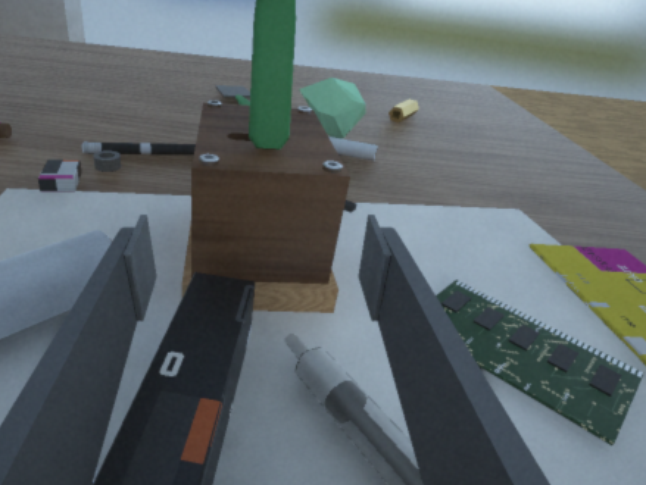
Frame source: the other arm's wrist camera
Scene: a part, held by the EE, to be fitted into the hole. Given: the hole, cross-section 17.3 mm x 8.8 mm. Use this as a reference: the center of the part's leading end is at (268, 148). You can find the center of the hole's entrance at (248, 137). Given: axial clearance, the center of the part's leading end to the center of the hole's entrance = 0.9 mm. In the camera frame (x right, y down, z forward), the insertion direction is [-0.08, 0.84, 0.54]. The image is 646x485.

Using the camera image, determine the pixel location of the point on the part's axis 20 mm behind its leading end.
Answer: (271, 92)
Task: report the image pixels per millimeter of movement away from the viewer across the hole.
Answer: 0.8
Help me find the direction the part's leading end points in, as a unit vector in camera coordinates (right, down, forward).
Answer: [-0.05, 0.98, 0.17]
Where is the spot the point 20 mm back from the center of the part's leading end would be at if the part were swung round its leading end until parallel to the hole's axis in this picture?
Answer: (273, 93)
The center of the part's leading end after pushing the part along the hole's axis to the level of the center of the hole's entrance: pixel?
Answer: (268, 151)
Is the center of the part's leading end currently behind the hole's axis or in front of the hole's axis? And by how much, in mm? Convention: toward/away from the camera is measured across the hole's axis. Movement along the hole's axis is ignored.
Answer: In front, 14.0 mm
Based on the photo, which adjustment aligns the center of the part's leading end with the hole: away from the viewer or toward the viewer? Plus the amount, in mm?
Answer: Away, 14.0 mm
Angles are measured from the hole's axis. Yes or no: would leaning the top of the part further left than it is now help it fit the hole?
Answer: no
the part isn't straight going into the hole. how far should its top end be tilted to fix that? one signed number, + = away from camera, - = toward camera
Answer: -23.4°
